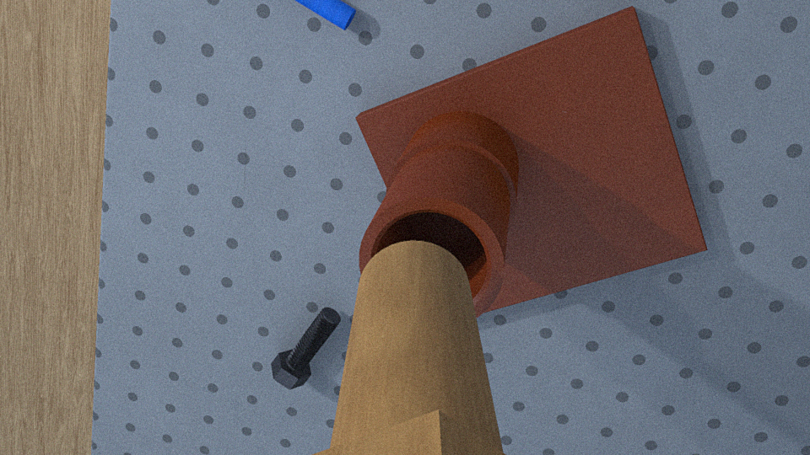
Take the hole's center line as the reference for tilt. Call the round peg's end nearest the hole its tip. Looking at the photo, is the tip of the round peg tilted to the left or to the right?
To the left.

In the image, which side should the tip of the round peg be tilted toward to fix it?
Right

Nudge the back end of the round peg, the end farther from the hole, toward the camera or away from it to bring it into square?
Away from it

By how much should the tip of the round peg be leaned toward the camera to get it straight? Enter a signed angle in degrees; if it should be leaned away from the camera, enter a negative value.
6.8°

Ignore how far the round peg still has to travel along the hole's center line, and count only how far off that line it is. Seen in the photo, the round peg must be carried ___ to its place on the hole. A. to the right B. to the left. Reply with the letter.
A
